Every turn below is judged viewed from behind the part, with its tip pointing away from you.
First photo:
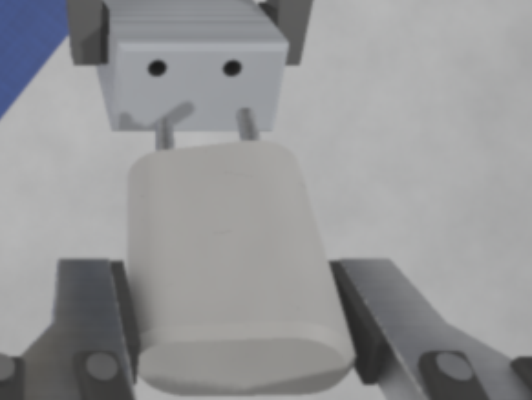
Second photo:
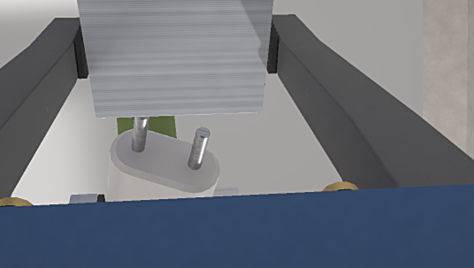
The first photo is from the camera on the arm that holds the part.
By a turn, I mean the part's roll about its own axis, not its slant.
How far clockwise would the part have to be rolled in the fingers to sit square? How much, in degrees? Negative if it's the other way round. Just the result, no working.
17
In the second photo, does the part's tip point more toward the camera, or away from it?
Toward
